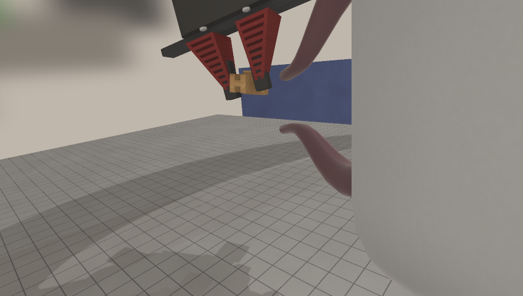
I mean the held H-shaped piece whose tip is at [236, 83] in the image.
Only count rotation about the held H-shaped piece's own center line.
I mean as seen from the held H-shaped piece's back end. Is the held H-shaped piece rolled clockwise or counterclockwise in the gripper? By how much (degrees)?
Counterclockwise, 18°
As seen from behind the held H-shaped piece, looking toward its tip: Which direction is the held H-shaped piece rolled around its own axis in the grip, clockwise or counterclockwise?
Counterclockwise
